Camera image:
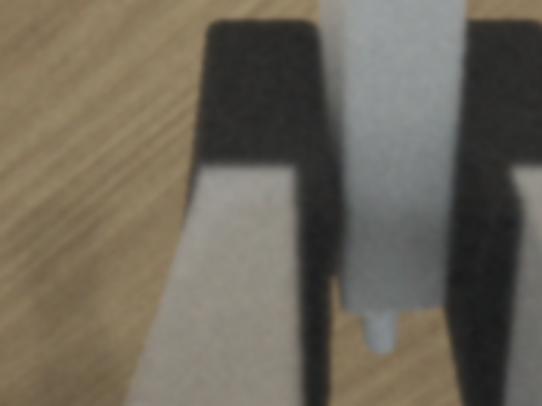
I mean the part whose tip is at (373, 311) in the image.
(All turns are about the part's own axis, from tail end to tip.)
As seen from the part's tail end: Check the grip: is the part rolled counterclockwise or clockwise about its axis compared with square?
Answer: counterclockwise
